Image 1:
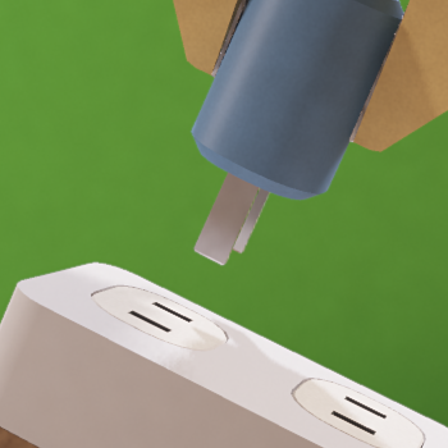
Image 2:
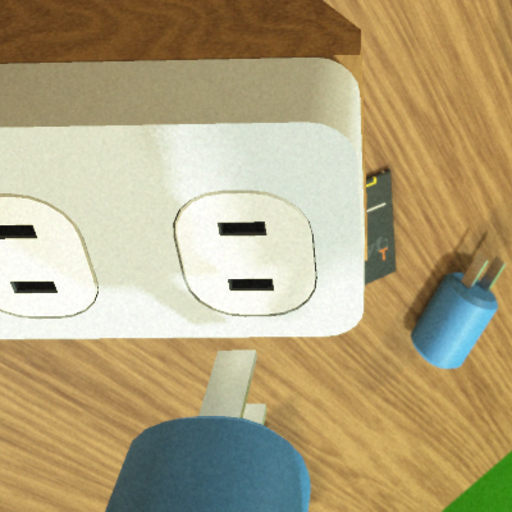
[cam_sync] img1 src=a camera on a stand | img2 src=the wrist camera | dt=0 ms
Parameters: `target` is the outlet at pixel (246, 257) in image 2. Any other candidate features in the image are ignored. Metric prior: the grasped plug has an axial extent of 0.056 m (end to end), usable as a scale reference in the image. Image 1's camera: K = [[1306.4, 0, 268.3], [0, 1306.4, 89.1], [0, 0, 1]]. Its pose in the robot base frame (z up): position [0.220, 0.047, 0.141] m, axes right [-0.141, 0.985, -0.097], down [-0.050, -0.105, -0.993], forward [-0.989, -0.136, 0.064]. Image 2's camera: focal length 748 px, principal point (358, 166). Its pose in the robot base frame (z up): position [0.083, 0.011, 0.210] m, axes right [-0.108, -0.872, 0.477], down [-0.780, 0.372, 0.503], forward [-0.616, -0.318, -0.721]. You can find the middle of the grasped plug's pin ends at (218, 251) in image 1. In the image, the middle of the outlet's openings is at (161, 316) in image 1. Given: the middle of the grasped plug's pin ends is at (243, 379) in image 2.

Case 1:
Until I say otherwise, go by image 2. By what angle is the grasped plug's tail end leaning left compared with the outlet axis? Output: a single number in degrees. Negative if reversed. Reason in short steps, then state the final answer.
Tip at (243, 379)
20 mm back along its center line: (217, 483)
If it were straight, that would be at (224, 490)
The difference has a component of 7.8 px left
At about 6.85 px/mm, that's 7.8 / 6.85 = 1.1 mm
Its tail end leans asin(1.1 / 20) = 3° that way, so its tip points right
=> 3

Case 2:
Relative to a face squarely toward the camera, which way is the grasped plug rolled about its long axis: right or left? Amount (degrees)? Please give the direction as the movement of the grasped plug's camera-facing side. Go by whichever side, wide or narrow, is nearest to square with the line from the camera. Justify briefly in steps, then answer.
Across its tip, its midline runs from (225, 379) to (261, 379)
Square to the camera, that would run from (225, 375) to (261, 383)
So it's rolled about 18° left
=> 18 deg left

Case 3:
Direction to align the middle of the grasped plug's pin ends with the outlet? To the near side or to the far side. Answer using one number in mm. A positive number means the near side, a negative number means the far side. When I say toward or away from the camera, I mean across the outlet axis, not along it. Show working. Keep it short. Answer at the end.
Image 2: tip at (243, 379), outlet at (246, 257)
Image 1: tip at (218, 251), outlet at (161, 316)
Let g be the gap along the axis, d the offset away from image 2's camera, and s the offset to the right in image 2
s ≈ 3.2 mm
In image 2 it looks 20.1 mm out along the axis: 0.69 g + 0.72 d - 0.01 s = 20.1
In image 1 it looks 15.0 mm out along the axis: 0.97 g + 0.21 d + 0.11 s = 15.0
Solving: g = 11.4 mm, d = 17.0 mm
=> 17.0

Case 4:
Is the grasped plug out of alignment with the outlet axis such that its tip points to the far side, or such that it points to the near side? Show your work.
If it were straight, the grasped plug would be seen about 52° from end-on
It's seen about 48° from end-on
Its tail end leans 52 - 48 = 4° to the near side, so its tip points to the far side
=> far side
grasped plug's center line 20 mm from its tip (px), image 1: (261, 155)
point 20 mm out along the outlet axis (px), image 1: (206, 211)
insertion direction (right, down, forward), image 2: [0.02, -0.59, 0.81]
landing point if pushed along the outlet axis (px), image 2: (252, 328)
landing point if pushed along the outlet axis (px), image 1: (194, 307)

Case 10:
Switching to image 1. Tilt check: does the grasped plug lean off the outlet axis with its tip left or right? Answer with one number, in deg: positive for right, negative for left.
-1

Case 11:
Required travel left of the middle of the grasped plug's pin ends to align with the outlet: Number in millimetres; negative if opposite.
4.8
